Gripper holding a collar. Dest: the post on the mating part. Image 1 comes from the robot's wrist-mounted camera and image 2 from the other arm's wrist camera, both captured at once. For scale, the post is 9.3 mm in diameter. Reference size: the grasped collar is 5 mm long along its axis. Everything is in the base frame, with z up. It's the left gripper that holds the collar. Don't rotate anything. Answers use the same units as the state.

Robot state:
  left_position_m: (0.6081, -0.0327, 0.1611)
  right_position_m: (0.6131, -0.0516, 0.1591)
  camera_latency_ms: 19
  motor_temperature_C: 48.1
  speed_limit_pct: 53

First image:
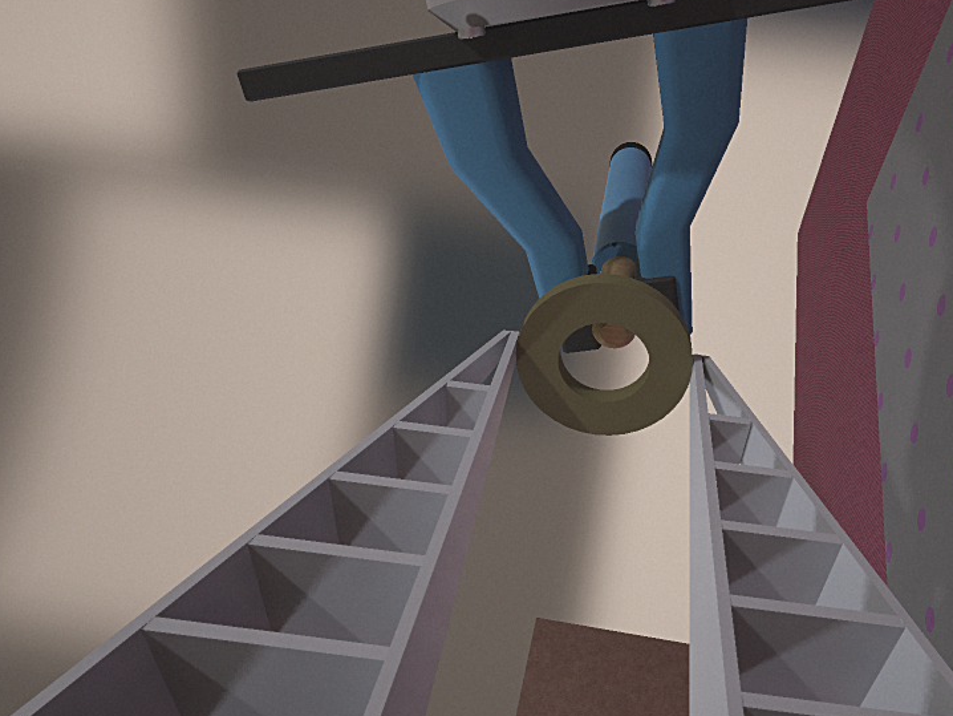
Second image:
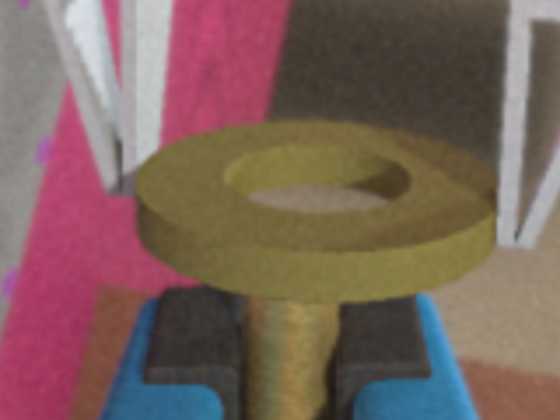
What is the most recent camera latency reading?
19 ms

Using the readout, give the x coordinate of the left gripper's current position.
0.6081
